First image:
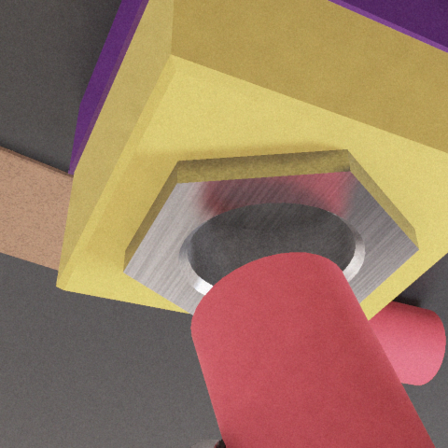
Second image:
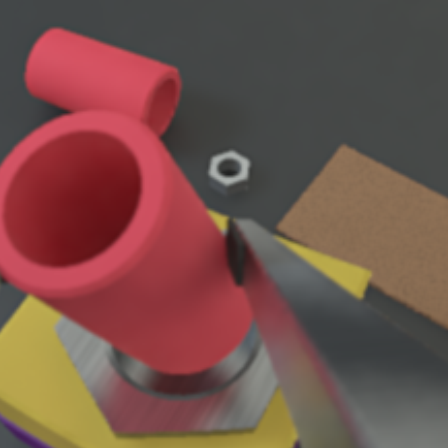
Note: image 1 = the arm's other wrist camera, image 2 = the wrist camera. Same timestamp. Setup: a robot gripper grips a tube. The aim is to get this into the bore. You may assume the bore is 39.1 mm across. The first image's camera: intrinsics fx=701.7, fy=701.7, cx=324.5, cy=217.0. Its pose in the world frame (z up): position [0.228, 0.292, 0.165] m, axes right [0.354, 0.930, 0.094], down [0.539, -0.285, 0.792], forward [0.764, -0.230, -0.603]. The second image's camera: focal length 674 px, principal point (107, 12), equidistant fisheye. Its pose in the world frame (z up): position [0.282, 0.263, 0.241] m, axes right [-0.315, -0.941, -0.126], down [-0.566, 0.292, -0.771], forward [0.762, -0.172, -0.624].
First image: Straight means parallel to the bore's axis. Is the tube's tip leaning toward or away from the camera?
It's leaning away from the camera.
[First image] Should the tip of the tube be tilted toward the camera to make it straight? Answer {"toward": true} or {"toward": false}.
{"toward": true}
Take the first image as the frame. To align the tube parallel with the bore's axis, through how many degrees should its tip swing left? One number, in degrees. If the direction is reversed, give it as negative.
-15
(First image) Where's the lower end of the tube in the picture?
(271, 311)
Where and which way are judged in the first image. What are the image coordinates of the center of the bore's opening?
(273, 260)
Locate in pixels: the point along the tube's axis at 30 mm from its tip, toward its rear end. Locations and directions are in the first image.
(319, 428)
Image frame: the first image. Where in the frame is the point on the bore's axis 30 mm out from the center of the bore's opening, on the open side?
(280, 381)
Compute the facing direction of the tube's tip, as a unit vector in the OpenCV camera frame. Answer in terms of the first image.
[-0.36, -0.65, 0.67]
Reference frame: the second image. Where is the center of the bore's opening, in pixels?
(182, 325)
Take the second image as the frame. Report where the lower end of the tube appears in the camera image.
(184, 304)
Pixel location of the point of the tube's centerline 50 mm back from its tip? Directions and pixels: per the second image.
(103, 229)
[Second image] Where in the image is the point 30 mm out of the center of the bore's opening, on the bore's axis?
(177, 272)
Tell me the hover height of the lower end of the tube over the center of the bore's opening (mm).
14 mm
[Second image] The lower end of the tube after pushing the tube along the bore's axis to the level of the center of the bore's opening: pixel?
(186, 326)
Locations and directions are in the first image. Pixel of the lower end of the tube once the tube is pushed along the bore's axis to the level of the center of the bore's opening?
(268, 260)
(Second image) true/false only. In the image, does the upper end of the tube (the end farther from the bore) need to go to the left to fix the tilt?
false
